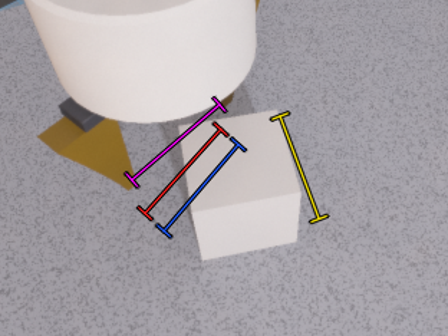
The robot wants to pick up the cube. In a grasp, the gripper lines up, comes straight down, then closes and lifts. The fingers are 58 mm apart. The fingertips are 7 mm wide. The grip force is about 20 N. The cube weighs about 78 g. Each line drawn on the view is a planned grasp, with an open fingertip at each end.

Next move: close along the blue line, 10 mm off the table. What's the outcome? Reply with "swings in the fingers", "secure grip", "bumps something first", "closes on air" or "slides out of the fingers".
slides out of the fingers
